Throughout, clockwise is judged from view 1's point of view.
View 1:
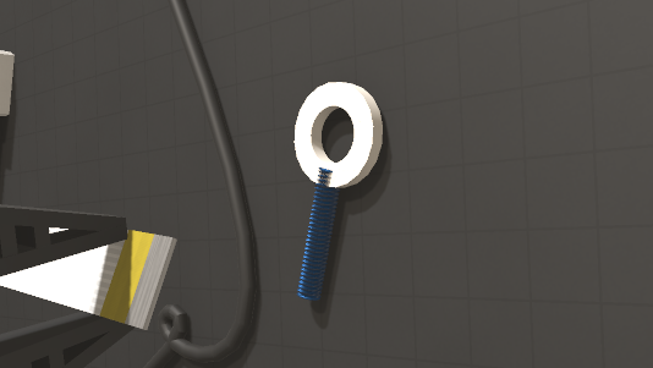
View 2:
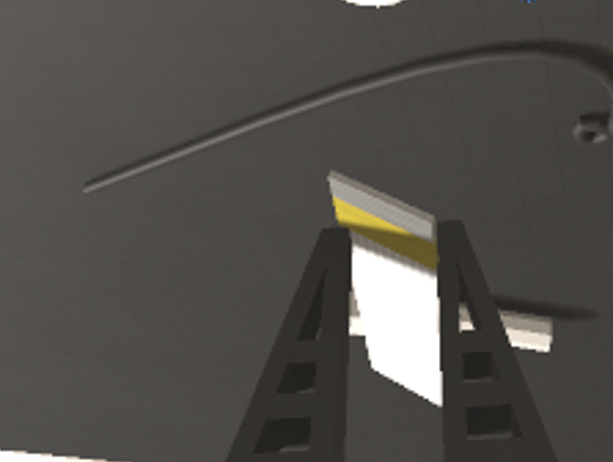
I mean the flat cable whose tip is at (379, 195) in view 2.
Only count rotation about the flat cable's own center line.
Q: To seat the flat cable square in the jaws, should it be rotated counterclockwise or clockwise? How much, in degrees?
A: counterclockwise, 30.5 deg
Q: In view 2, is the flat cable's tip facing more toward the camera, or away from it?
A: toward
